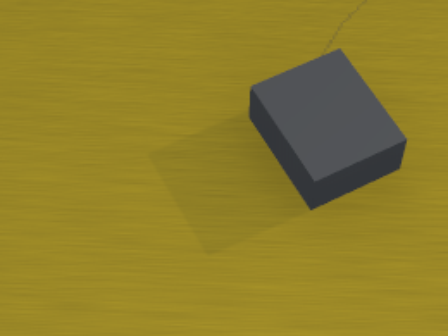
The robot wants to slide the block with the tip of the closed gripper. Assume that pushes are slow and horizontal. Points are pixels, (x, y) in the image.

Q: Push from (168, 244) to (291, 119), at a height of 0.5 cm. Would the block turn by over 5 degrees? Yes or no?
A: Yes
